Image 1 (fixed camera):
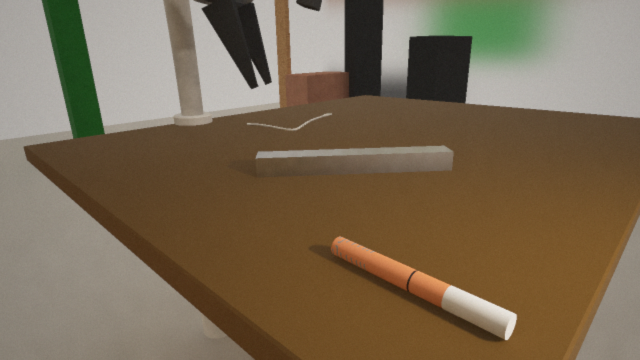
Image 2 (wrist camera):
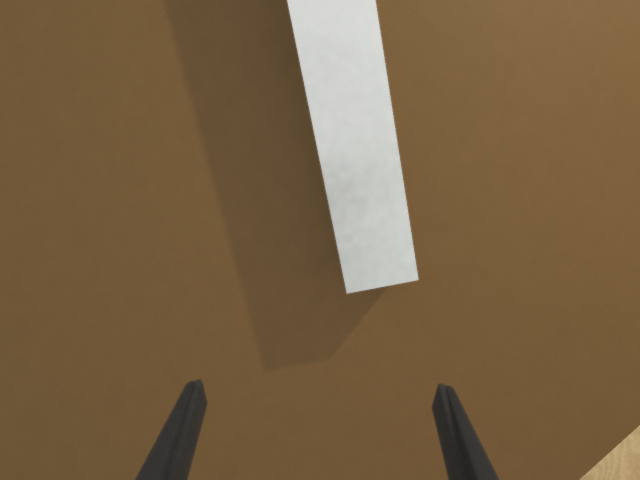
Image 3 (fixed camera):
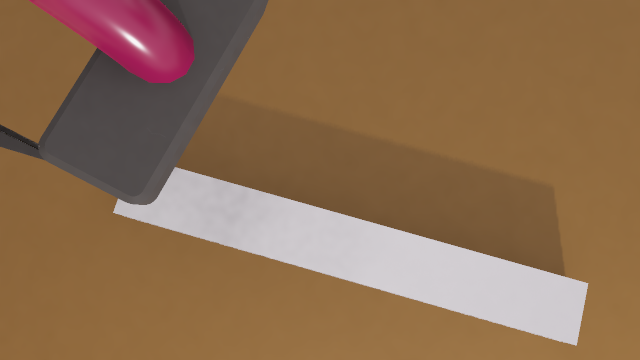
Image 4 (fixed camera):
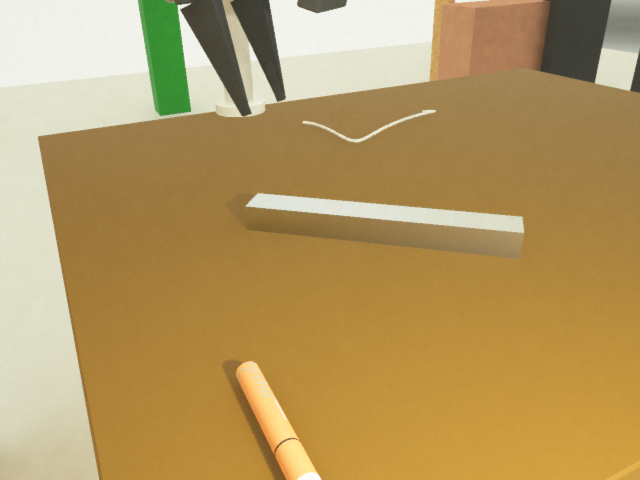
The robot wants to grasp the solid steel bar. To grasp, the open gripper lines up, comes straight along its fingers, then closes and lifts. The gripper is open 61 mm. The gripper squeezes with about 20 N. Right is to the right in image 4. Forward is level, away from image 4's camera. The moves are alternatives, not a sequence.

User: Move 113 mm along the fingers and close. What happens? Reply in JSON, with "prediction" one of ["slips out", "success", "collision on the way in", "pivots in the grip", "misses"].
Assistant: {"prediction": "collision on the way in"}

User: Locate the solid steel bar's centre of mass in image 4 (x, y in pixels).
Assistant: (379, 223)

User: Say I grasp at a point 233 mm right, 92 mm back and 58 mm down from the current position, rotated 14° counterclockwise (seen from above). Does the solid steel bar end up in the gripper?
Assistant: No

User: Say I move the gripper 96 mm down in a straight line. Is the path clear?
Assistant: No.
